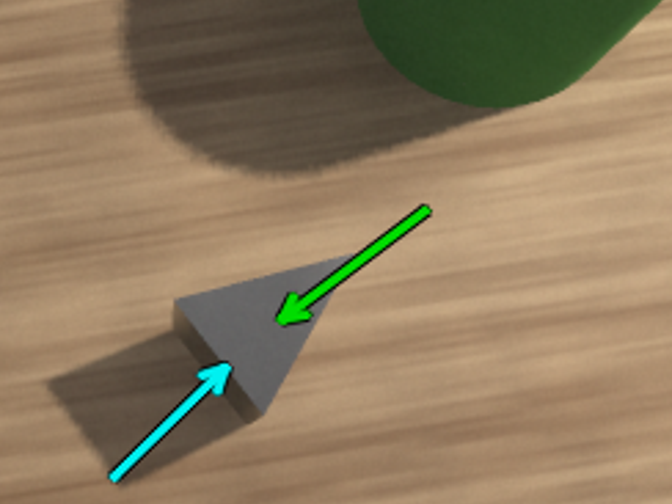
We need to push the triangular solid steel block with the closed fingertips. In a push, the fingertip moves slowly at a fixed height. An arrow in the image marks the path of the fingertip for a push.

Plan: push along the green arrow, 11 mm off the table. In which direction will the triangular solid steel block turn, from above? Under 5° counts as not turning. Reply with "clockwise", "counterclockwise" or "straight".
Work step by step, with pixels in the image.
The push goes from (425, 210) to (282, 319).
In the image, it goes mostly left.
The center of mass is at (255, 335). Projected to the push's height, it's at (251, 341).
The push's line passes through the center of mass.
Pushing left, through the center of mass, slides it with almost no turn.
Answer: straight
